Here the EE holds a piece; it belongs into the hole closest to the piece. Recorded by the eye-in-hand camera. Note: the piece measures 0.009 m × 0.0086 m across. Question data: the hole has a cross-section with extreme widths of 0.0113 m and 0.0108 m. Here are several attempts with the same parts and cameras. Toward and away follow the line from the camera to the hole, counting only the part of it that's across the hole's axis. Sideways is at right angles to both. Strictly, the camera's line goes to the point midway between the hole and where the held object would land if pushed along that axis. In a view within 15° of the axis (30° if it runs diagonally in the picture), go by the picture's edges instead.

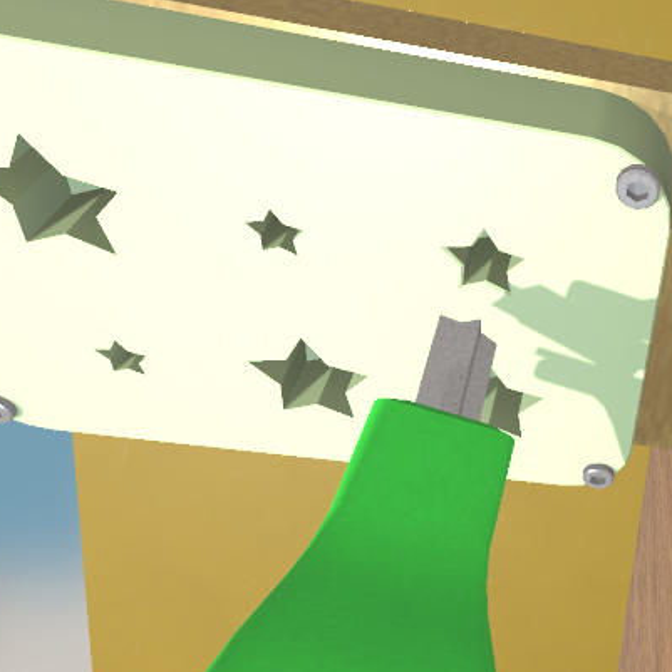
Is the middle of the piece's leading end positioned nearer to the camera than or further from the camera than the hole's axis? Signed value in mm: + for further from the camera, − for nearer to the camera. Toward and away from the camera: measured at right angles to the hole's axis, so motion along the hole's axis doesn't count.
5
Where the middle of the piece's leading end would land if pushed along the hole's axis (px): (478, 286)

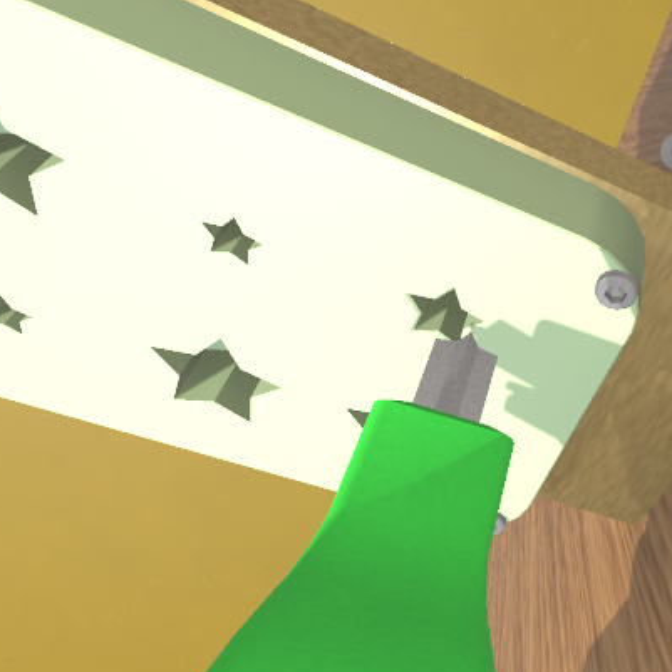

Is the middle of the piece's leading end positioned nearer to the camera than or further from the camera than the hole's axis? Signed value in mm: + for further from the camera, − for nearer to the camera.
0
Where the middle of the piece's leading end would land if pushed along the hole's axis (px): (473, 329)
